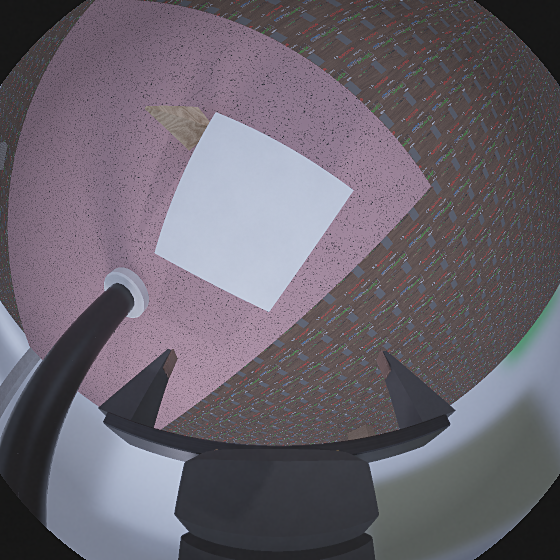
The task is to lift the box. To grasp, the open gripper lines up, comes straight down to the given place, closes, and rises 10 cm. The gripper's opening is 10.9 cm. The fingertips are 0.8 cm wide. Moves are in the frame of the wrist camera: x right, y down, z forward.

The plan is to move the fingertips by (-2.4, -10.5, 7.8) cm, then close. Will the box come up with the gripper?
No

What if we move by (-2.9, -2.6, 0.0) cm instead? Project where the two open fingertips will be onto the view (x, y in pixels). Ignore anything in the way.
(131, 303) and (329, 309)

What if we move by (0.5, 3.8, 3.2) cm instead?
(208, 389) and (359, 388)

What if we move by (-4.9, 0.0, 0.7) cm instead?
(119, 340) and (287, 356)

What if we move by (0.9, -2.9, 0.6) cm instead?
(191, 300) and (391, 301)

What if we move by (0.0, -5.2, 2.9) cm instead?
(193, 260) and (361, 262)

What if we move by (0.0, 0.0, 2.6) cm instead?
(193, 341) and (361, 342)

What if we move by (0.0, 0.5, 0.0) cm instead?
(177, 362) and (377, 364)
